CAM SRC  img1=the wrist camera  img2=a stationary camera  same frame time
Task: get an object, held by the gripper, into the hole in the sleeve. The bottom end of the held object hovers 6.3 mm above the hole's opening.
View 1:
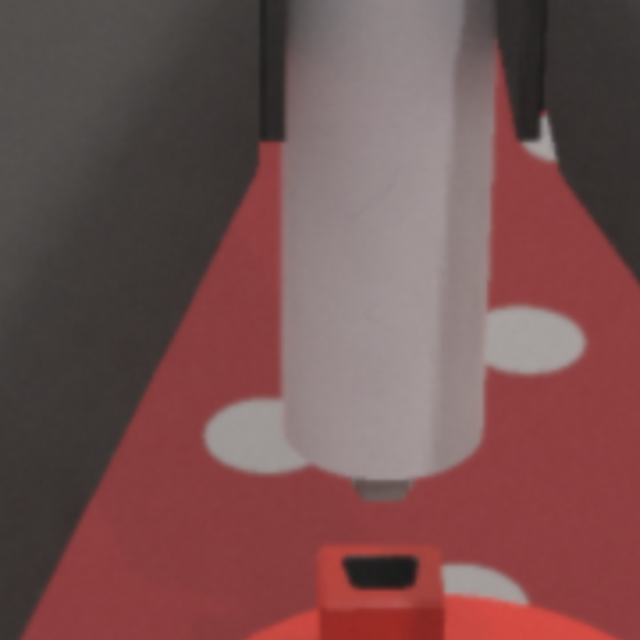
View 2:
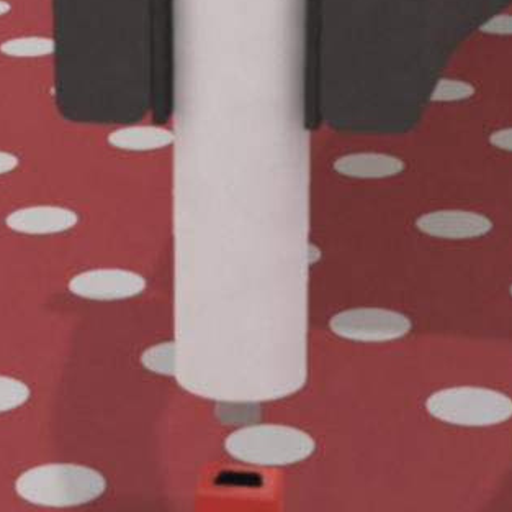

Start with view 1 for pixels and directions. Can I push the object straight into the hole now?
Yes. It's lined up and straight, so guide it straight in.
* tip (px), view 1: (381, 490)
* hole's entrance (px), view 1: (381, 571)
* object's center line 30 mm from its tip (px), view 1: (389, 62)
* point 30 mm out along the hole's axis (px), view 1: (388, 157)
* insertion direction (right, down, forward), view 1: [0.01, 0.91, 0.42]
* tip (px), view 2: (240, 420)
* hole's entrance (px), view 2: (239, 478)
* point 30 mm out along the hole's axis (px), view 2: (240, 190)
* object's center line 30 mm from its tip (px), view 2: (241, 126)
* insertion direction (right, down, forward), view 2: [0.06, 0.91, 0.42]
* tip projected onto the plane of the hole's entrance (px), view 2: (239, 478)
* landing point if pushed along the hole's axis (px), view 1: (380, 572)
